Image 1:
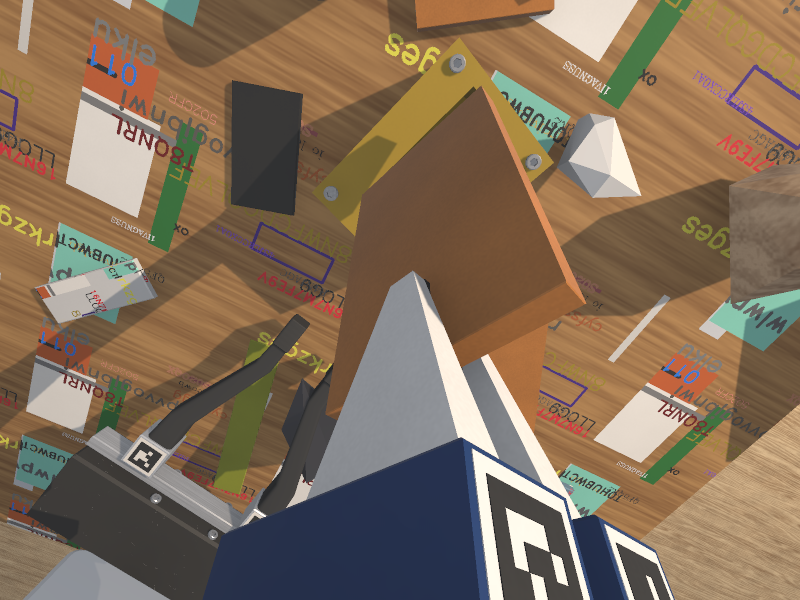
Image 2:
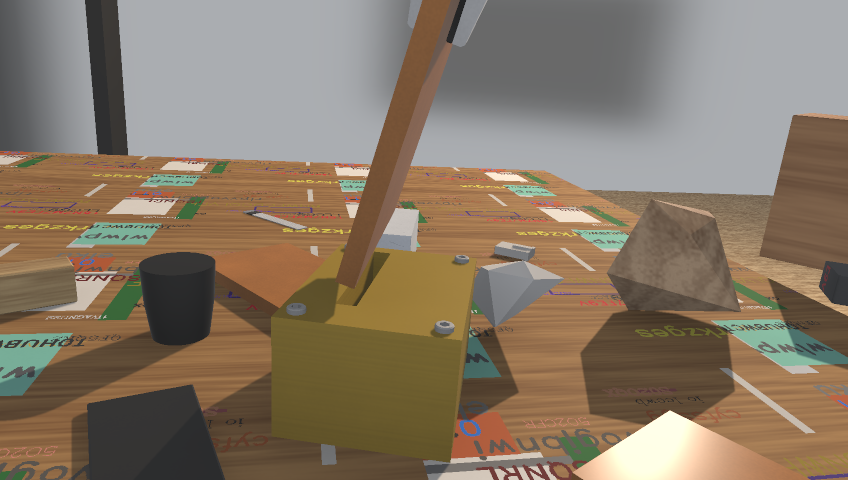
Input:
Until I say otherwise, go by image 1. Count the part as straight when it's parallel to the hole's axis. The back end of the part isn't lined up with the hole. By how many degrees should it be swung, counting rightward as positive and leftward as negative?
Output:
-2°
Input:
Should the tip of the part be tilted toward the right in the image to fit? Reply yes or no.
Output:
yes
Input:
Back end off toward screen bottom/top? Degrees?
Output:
Toward screen bottom, 21°
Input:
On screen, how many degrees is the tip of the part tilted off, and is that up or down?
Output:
21°, up
